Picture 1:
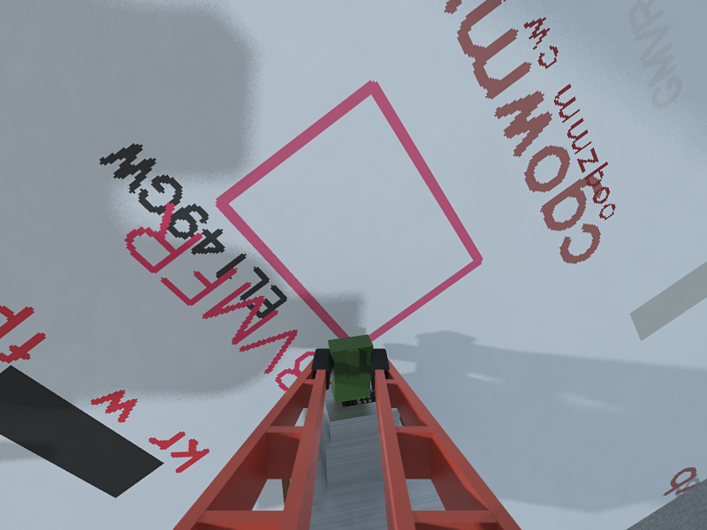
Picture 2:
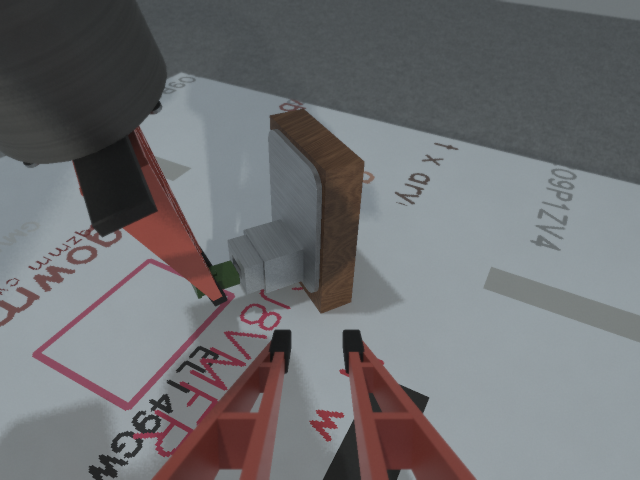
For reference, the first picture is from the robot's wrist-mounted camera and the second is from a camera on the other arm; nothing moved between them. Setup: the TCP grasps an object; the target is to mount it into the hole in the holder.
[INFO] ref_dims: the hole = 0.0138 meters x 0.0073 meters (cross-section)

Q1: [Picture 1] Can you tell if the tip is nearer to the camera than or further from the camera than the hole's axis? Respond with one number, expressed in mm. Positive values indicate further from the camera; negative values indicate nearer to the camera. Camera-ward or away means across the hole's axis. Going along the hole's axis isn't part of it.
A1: -0.7

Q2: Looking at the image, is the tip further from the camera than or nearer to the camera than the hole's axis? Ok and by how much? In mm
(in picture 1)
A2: Nearer, 0.7 mm

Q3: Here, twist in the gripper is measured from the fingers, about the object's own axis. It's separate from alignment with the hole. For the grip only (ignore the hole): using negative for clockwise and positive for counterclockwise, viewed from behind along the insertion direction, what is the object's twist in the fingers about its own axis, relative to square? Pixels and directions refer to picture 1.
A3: 14°

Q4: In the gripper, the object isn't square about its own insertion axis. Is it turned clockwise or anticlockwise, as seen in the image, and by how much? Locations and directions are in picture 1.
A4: anticlockwise, 14°

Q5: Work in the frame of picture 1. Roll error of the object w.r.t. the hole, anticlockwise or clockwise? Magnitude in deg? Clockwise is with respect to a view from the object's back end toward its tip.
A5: Anticlockwise, 1°
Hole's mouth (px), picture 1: (359, 397)
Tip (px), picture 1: (350, 394)
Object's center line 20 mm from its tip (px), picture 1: (350, 350)
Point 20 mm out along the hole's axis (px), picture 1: (359, 353)
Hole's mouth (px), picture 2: (237, 267)
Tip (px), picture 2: (235, 271)
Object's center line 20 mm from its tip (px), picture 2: (199, 283)
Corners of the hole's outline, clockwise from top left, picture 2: (232, 254), (241, 269), (242, 279), (233, 264)
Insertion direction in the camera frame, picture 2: [0.88, -0.28, 0.38]
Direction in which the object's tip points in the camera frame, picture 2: [0.88, -0.28, 0.38]
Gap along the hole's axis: 2.0 mm
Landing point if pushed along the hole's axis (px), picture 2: (239, 270)
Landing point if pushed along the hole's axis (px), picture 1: (350, 398)
